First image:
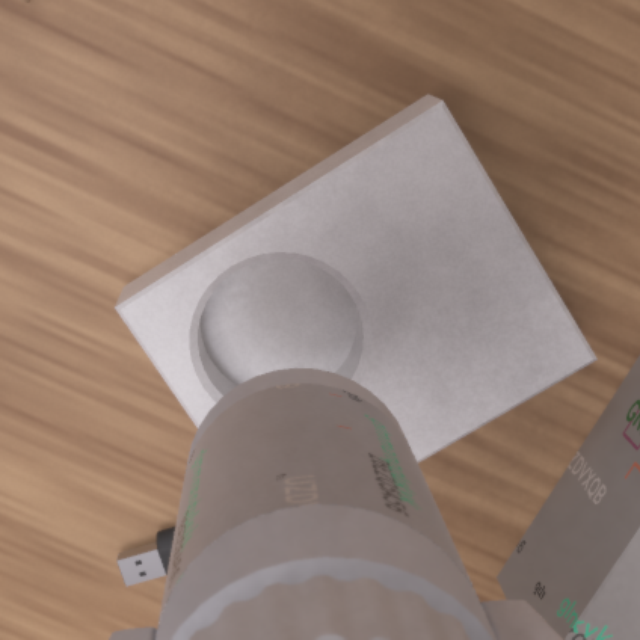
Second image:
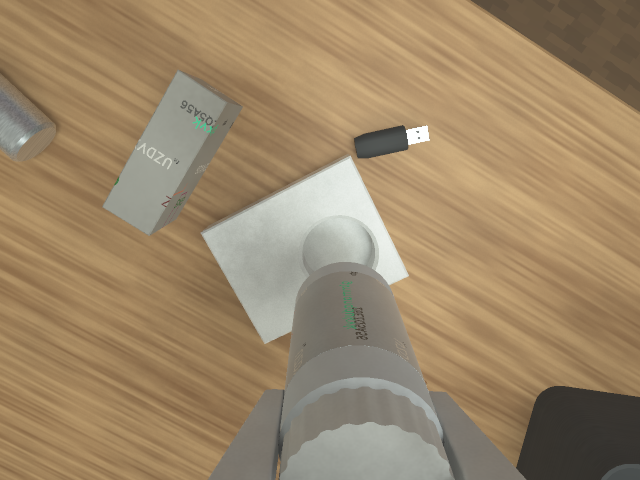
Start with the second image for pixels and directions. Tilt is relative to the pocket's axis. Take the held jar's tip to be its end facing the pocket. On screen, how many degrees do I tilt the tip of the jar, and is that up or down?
4°, down
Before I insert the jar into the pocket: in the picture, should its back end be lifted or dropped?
Lifted
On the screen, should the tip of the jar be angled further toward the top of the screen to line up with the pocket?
No
